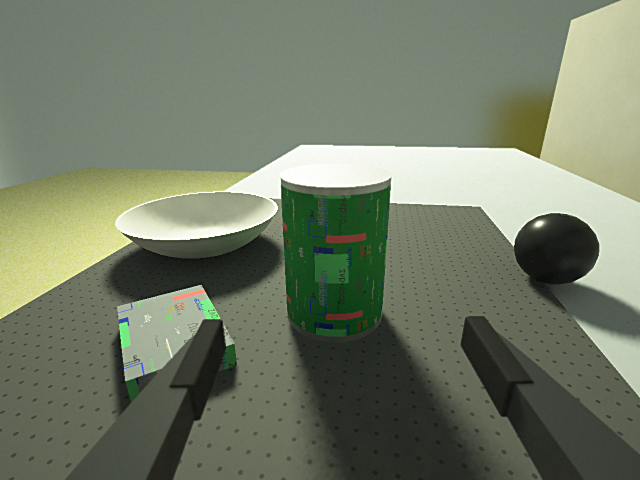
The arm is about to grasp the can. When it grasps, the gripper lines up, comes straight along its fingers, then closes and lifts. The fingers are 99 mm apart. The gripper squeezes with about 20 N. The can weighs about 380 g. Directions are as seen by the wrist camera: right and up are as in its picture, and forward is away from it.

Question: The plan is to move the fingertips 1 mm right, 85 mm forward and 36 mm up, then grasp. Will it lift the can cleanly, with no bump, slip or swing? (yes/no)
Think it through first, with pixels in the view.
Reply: Open fingertips: (260, 244) and (411, 243)
Their height above the table: 68 mm
Way in: clear.
The fingers overlap it by 14 mm from their tips.
They meet a corner or a slope.
That's too steep for friction to hold.
Answer: no
